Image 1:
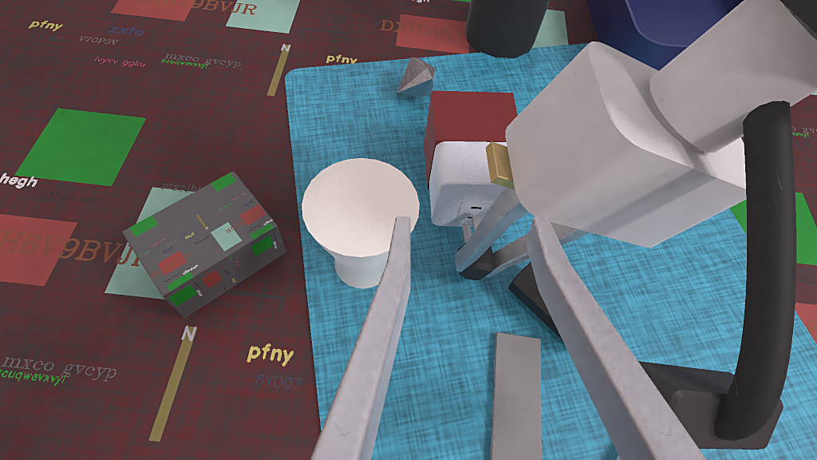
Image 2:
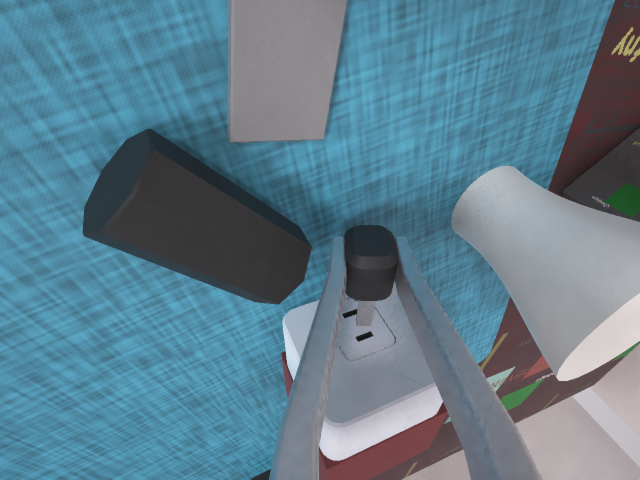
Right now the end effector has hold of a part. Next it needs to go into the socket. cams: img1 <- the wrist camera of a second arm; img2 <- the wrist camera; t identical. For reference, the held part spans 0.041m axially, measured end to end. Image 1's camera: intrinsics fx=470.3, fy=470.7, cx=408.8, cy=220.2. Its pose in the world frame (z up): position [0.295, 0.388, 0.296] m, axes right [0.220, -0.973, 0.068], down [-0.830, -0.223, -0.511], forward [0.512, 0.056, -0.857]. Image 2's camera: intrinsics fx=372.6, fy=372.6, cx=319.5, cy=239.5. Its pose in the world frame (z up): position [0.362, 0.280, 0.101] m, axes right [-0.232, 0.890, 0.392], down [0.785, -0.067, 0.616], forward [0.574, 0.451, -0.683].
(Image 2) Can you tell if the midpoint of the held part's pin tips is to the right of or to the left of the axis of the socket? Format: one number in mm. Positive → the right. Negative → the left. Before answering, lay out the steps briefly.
Leading end at (362, 312), socket at (357, 324)
Gap along the axis ≈ 5.1 mm
Pushed straight in, it lands at (361, 319)
Its miss has a component of 3.3 px to the right
Scale that way ≈ 2.35 px/mm
Offset = 3.3 / 2.35 = 1.4 mm
Answer: 1.4
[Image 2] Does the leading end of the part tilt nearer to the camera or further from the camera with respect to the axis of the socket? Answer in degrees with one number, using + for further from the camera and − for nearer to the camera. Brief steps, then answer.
Leading end at (362, 312)
30 mm back along its center line: (368, 262)
If it were straight, that would be at (368, 262)
The difference has a component of 0.2 px nearer to the camera
At about 1.92 px/mm, that's 0.2 / 1.92 = 0.1 mm
Its back end leans asin(0.1 / 30) = 0° that way
Answer: 0
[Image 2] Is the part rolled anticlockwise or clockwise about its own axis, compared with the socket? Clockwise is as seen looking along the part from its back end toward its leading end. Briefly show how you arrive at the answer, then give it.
Across its leading end, its midline runs from (354, 312) to (369, 312)
Matched to the socket, that would run from (355, 314) to (368, 310)
So it's rolled about 23° clockwise
Answer: clockwise
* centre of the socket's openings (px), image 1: (474, 212)
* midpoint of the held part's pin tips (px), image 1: (470, 220)
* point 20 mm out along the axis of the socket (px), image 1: (477, 238)
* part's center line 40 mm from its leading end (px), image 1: (477, 272)
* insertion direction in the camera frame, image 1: [-0.03, -0.86, 0.51]
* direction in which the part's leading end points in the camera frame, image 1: [-0.03, -0.86, 0.51]
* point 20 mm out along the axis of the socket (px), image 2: (360, 294)
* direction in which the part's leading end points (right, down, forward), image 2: [0.00, 0.74, 0.67]
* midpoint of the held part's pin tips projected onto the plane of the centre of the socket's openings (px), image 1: (470, 214)
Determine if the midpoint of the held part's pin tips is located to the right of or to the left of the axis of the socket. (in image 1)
left
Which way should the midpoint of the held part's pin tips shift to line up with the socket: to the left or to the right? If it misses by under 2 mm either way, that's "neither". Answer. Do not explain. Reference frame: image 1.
right
